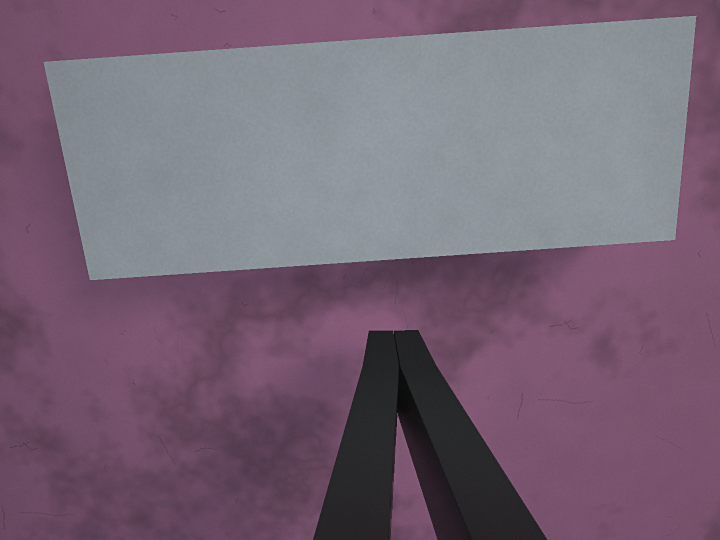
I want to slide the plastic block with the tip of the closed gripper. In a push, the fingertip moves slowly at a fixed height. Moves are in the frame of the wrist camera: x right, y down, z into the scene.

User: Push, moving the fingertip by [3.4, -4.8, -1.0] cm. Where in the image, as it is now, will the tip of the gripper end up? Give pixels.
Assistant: [531, 172]

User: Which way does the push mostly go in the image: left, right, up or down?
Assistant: up

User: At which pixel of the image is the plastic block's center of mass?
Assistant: [373, 157]

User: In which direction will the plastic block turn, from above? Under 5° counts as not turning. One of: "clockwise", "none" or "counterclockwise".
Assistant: counterclockwise
